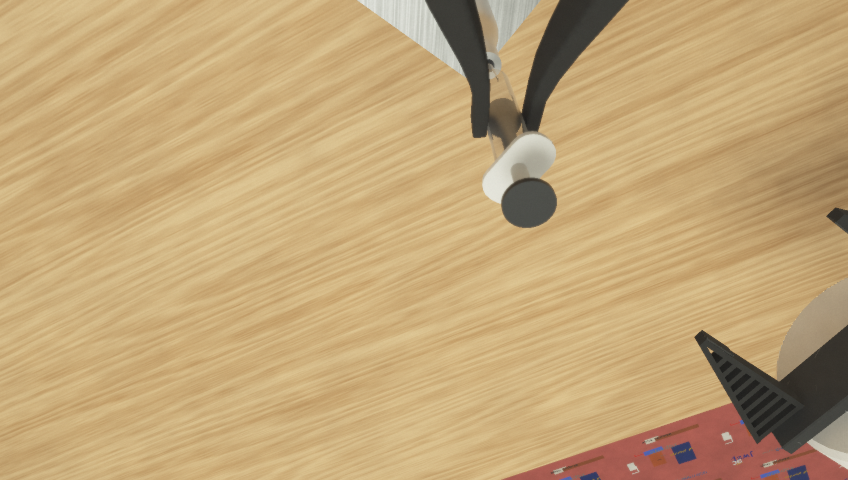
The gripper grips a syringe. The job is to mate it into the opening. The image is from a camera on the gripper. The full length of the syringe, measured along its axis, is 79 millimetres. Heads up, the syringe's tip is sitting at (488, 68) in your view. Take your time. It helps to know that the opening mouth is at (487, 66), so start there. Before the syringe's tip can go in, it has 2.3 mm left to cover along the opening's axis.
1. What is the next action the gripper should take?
It's lined up and straight, so guide it straight in.

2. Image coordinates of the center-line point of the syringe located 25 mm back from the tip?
(498, 101)

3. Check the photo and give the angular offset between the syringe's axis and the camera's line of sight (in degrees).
21.9

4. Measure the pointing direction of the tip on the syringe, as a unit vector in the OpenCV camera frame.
[-0.04, -0.56, 0.83]

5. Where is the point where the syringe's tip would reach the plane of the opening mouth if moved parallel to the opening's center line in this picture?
(487, 65)
